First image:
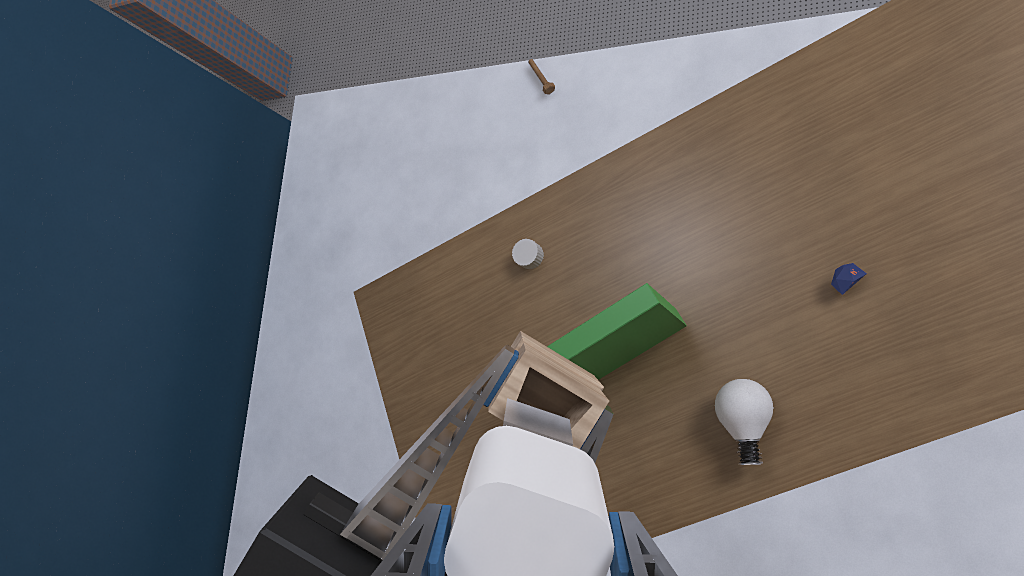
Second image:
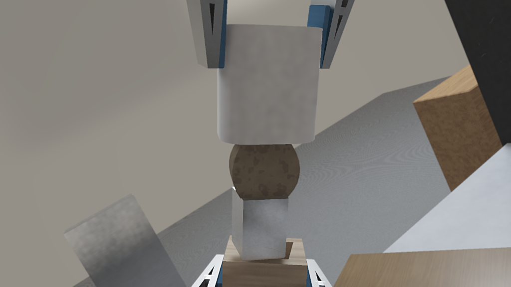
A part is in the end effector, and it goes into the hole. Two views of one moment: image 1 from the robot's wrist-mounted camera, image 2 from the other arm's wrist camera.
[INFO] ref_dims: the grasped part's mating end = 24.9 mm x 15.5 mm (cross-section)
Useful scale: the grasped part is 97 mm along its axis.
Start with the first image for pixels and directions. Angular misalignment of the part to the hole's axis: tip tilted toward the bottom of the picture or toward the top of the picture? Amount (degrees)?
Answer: 5° up

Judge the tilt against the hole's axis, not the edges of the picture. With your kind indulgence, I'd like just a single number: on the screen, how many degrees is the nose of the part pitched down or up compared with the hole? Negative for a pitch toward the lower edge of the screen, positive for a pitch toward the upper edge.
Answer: +5°
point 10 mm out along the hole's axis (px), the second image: (265, 229)
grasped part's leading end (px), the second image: (260, 250)
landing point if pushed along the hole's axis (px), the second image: (260, 258)
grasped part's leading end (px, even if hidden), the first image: (531, 426)
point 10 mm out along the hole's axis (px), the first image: (550, 411)
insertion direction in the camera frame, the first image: [0.00, -0.03, 1.00]

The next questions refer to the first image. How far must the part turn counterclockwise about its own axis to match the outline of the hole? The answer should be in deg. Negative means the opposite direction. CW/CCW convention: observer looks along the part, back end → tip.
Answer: -13

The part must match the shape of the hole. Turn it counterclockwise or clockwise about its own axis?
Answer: clockwise
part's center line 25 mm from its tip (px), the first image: (531, 449)

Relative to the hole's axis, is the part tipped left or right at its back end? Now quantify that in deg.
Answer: 3° left

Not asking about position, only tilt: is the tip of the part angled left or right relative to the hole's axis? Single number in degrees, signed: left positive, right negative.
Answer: -3
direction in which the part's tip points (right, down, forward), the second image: [-0.02, 0.97, 0.26]
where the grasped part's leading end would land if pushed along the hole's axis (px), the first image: (531, 424)
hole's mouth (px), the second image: (265, 249)
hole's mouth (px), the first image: (548, 406)

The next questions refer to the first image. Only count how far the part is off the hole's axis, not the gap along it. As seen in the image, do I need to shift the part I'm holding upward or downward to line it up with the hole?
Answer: upward

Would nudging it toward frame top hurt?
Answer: No
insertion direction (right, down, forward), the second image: [-0.03, 0.99, 0.15]

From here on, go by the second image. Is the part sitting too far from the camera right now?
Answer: No

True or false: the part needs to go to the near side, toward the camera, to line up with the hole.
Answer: False
